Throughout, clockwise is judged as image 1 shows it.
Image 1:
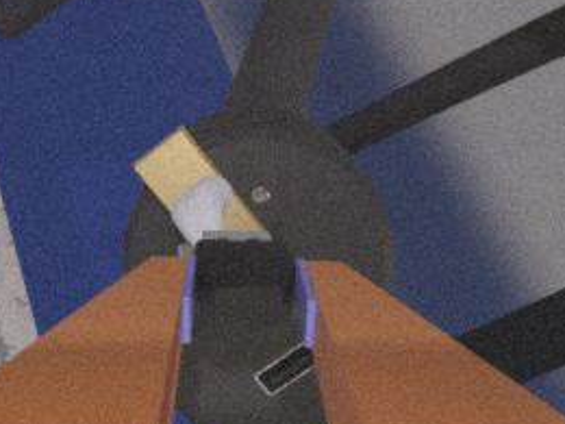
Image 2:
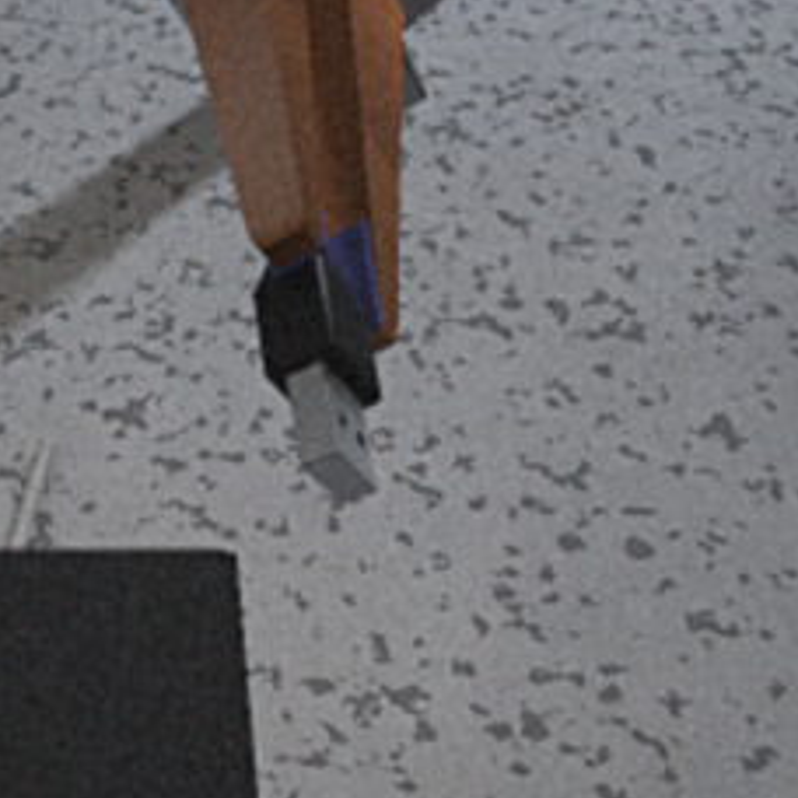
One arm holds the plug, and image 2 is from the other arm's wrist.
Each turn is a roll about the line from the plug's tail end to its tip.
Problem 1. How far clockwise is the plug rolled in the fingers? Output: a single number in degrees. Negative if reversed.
0
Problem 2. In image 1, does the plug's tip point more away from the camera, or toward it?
away
